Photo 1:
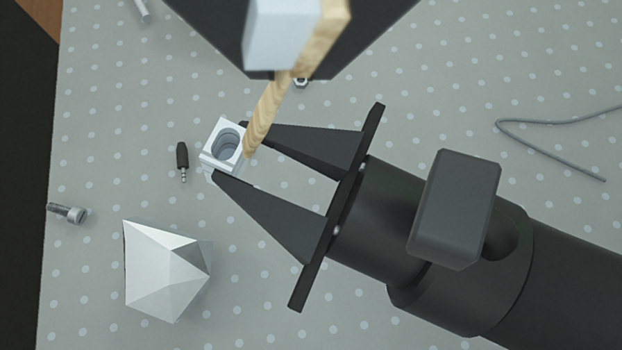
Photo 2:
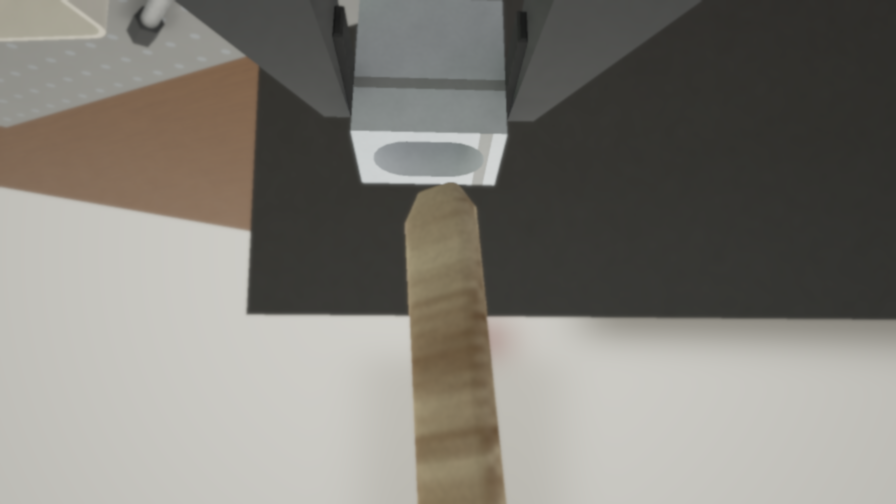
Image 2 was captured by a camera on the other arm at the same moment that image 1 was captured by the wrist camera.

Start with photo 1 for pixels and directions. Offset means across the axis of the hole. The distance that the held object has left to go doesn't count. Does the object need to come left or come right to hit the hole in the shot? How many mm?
Left, 9 mm
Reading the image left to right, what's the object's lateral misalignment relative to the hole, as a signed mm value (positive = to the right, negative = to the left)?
+9 mm
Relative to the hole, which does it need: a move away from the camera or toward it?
away
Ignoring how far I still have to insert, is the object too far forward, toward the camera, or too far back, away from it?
It's too far forward.
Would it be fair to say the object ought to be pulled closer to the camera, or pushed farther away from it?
pushed
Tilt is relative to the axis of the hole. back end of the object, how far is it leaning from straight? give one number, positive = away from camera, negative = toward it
-6°
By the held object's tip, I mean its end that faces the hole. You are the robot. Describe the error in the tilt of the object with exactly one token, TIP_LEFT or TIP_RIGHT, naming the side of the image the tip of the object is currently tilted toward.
TIP_LEFT
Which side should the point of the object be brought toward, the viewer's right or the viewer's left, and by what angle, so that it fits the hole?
The viewer's right, 4°
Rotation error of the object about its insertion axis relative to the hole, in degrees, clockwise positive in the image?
-32
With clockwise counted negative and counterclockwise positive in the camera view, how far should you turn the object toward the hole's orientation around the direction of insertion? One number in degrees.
-32°
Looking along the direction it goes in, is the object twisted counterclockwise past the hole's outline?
Yes.
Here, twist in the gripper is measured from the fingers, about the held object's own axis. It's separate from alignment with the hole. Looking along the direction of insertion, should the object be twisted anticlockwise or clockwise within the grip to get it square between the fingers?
clockwise
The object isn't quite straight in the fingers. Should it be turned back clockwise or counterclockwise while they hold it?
It should be turned back clockwise, 6 degrees.
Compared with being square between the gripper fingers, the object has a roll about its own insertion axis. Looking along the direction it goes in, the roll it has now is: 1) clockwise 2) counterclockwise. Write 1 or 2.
2
